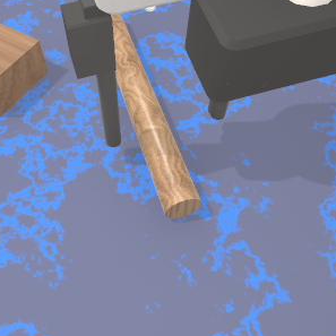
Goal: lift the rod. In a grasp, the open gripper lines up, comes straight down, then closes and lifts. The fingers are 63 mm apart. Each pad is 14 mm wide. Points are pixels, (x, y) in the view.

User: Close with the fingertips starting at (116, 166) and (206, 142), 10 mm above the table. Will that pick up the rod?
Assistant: Yes.
